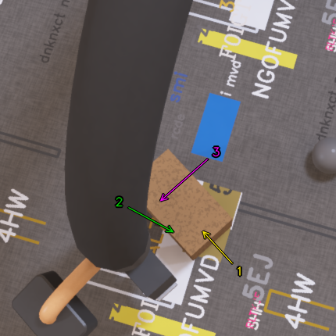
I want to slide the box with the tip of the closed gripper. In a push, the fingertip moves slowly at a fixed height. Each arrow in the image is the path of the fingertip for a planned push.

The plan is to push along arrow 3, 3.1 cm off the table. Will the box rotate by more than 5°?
Yes.
